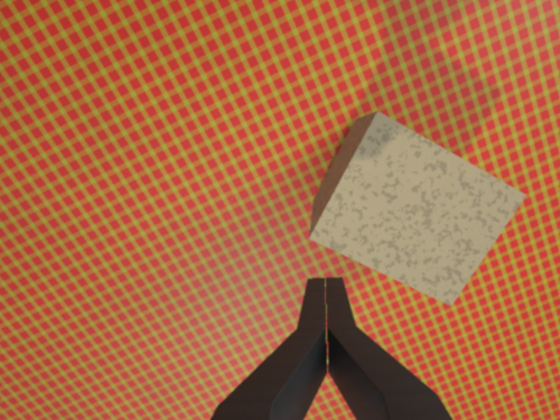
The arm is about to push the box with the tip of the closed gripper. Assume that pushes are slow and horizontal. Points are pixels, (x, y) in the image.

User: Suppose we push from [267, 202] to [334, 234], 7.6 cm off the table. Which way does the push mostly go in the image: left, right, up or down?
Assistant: right

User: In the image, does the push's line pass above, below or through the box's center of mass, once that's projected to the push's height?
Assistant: Below it

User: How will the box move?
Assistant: It slides, and turns counterclockwise by about 15° (seen from above).
